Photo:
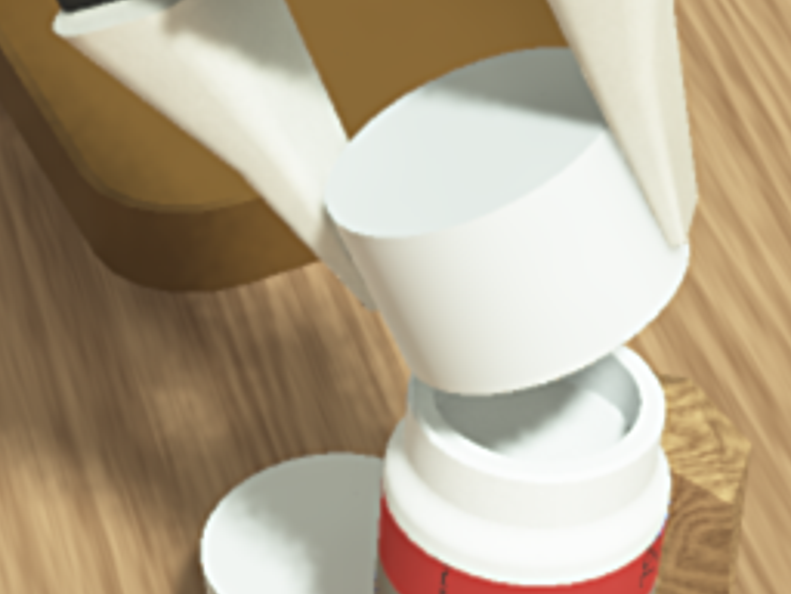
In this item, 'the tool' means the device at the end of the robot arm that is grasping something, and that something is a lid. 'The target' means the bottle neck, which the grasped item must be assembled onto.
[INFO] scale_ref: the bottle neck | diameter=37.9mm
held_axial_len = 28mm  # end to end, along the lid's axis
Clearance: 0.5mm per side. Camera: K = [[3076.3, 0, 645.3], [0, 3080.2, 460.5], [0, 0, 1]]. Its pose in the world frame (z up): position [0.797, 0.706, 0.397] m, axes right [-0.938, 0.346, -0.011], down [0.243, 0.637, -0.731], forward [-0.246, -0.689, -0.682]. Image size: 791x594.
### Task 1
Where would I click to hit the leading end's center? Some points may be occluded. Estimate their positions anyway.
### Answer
(545, 297)
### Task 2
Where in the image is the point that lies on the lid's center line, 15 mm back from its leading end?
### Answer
(505, 212)
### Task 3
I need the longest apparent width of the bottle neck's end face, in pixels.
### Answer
248
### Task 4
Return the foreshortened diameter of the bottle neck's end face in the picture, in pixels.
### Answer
156
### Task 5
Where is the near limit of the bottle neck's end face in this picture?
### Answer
(527, 473)
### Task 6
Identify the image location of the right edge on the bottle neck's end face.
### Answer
(659, 407)
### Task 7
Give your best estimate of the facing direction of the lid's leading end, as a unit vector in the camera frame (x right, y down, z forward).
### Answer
[0.35, 0.75, 0.55]
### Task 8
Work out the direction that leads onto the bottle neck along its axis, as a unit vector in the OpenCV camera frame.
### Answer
[-0.11, 0.76, 0.64]
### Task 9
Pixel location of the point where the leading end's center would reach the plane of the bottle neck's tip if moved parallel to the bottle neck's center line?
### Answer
(533, 403)
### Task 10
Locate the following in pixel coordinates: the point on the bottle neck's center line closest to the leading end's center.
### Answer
(549, 287)
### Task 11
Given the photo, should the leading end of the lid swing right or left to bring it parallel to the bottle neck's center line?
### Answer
left
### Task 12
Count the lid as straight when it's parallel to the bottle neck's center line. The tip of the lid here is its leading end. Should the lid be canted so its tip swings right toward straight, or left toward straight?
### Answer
Left
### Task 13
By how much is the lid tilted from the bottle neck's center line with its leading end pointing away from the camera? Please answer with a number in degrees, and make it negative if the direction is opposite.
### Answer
-3
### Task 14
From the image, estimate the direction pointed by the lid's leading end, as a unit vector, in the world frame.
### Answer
[-0.29, 0.22, -0.93]
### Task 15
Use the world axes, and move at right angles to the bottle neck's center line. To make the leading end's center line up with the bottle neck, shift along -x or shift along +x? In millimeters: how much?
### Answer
1.3 mm -x
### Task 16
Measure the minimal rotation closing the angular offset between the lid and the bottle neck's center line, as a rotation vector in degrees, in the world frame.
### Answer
[-13, -24, -2]
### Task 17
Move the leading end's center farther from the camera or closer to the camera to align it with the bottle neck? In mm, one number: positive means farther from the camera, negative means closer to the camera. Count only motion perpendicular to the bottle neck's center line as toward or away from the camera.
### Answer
2.4
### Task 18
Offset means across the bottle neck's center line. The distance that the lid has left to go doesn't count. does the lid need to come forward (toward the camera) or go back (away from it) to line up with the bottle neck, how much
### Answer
back, 2.4 mm
